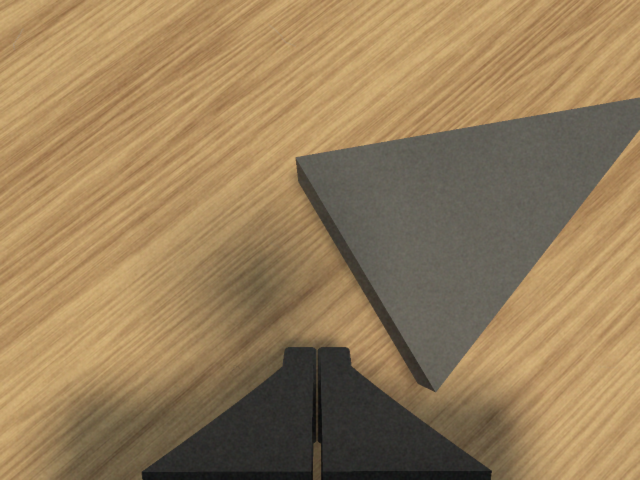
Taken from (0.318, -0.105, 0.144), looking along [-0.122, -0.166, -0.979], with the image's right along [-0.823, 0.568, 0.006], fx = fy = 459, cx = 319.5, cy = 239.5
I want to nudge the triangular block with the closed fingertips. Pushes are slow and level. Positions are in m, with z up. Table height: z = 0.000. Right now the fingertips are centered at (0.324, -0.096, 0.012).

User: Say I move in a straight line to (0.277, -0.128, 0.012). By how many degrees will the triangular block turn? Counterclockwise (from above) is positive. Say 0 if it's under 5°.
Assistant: -25
